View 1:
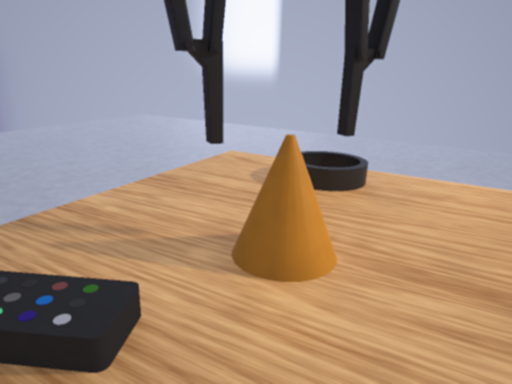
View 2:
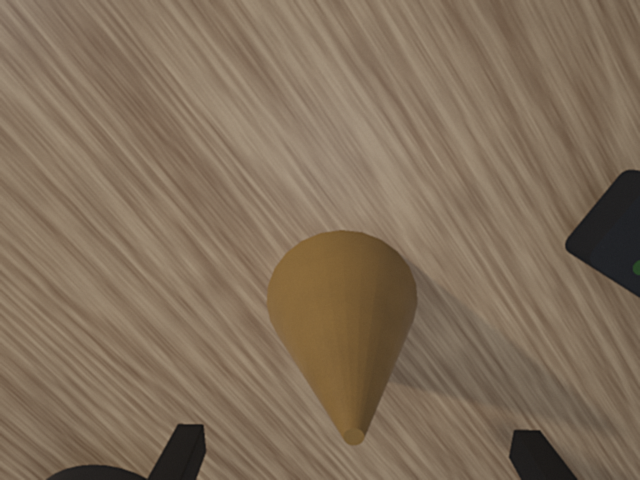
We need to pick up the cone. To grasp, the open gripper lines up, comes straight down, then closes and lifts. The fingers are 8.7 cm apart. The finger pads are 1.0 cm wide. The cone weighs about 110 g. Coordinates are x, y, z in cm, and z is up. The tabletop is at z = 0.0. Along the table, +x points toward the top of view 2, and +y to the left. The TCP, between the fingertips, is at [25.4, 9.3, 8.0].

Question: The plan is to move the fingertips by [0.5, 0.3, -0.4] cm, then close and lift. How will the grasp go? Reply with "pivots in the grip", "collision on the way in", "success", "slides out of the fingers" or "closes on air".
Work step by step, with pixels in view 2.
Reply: Open fingertips: [196, 413] and [496, 418]
Their height above the table: 7.7 cm
Way in: clear.
The fingers overlap it by 0.7 cm from their tips.
Width at the pads: 1.1 cm
Once gripped, the pads press on it about 20° from head-on.
Weight: about 110 g
Center of mass: [343, 326], 0.1 cm horizontally from the middle of where it's gripped
The pads can hold that.
Answer: success

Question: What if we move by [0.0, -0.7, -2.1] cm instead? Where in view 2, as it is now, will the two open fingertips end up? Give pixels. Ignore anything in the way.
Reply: [245, 390] and [503, 394]
